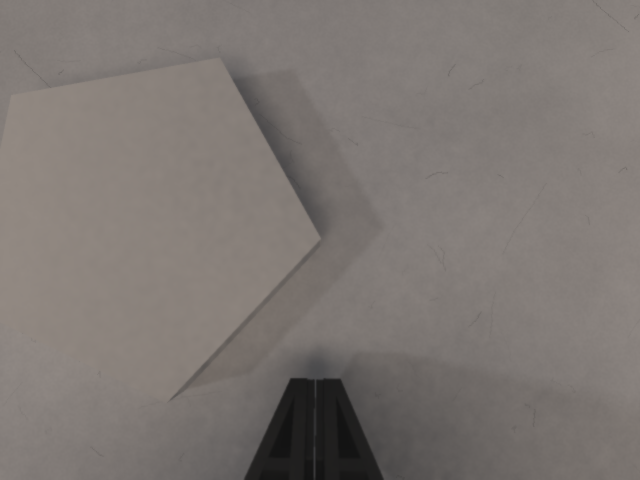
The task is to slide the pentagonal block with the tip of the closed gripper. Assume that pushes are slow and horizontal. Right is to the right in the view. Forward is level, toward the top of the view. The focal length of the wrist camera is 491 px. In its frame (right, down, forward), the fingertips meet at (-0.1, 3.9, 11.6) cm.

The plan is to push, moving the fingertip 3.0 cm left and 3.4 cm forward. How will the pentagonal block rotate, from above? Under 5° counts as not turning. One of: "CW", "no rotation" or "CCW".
no rotation
